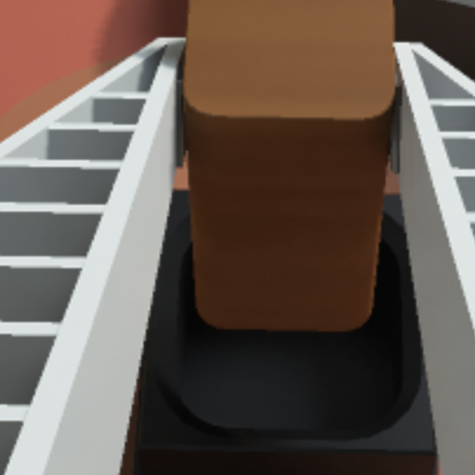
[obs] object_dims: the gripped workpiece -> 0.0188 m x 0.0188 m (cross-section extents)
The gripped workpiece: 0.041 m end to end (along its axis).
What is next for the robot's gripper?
It's lined up and straight, so push it straight in.
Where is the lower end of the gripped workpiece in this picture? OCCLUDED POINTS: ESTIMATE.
(285, 251)
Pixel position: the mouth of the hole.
(289, 313)
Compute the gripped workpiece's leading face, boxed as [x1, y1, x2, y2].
[194, 174, 372, 332]
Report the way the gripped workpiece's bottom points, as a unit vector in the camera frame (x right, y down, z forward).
[-0.01, 0.63, 0.78]
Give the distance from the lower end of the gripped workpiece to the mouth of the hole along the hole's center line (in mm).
14.8 mm
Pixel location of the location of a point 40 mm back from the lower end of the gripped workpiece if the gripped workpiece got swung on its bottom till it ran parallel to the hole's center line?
(289, 37)
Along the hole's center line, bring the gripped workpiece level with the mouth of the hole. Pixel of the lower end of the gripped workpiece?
(283, 313)
